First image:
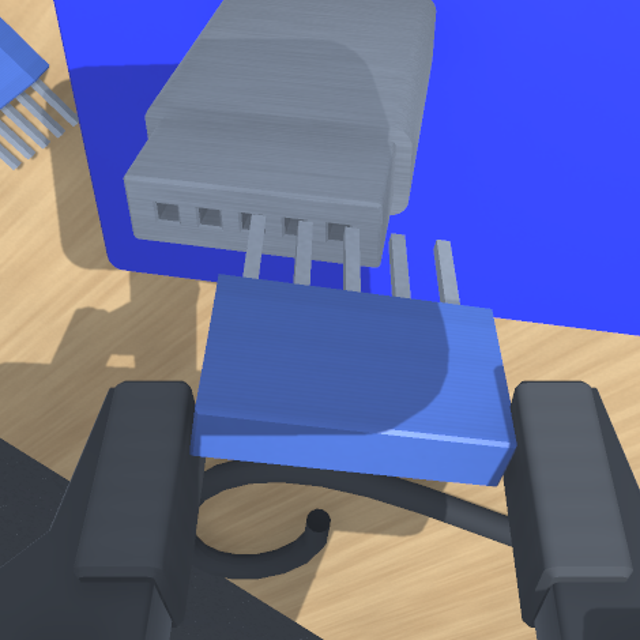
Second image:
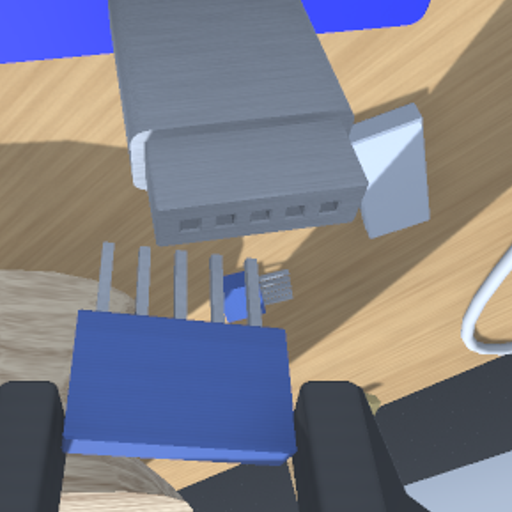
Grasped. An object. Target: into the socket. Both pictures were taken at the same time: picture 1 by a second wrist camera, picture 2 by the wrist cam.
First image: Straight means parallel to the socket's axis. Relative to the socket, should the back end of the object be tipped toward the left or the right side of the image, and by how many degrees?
Toward the left side, 9.5 degrees
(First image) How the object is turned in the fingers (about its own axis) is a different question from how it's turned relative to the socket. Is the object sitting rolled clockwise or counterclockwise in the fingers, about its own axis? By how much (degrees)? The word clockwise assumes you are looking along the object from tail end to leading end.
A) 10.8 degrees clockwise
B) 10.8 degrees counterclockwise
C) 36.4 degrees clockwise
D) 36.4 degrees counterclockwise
A
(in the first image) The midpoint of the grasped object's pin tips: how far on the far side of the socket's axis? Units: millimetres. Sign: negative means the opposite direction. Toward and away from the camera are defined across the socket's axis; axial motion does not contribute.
-6
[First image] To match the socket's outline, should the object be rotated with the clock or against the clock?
against
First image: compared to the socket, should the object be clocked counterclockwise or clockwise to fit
counterclockwise
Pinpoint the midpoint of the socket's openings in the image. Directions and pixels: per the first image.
(251, 223)
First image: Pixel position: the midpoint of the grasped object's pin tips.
(351, 233)
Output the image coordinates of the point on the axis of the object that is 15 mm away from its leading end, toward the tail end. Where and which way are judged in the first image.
(352, 339)
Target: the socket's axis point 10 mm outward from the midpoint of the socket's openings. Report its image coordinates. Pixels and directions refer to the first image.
(226, 285)
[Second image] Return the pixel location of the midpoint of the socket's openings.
(261, 216)
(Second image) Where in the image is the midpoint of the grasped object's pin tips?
(180, 253)
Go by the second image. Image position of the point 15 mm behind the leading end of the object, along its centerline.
(179, 354)
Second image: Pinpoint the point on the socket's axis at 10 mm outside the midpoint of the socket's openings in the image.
(279, 277)
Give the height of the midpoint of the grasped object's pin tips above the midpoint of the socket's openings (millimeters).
3
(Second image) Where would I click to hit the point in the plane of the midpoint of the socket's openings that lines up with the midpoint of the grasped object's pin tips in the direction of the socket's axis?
(177, 237)
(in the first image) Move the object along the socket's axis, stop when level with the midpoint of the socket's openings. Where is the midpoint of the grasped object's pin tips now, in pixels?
(354, 217)
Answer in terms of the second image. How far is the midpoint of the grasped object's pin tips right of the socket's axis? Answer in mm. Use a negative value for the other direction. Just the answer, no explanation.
-12
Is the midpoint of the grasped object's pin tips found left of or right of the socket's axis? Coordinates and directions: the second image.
Left
